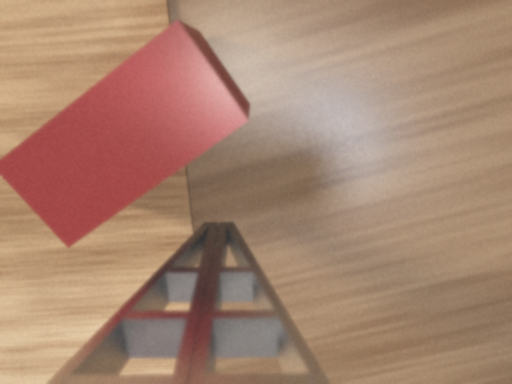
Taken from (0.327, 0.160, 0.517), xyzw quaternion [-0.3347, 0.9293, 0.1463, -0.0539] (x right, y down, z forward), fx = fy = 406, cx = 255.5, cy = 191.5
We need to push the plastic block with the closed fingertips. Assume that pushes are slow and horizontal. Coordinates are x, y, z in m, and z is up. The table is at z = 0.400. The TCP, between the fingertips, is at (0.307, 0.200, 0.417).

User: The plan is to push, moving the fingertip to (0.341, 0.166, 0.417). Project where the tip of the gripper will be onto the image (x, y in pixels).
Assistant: (190, 42)

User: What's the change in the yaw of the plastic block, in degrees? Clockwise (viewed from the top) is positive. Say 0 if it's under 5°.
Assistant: -44

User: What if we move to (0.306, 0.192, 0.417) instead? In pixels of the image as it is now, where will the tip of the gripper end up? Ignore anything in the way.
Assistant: (239, 212)

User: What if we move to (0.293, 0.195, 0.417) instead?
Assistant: (270, 249)

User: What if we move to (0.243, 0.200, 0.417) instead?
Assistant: (387, 356)
